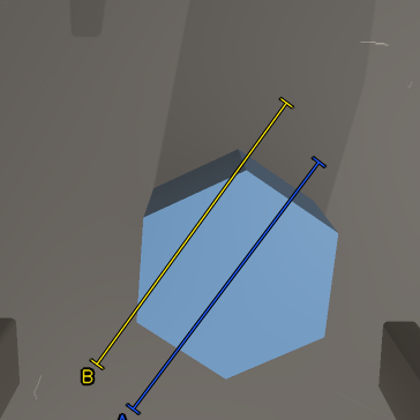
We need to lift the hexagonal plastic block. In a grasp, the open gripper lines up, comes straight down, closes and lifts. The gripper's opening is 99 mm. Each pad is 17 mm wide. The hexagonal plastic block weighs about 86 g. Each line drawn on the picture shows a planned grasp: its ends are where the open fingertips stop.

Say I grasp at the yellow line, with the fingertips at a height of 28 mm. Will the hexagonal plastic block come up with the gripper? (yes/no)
yes
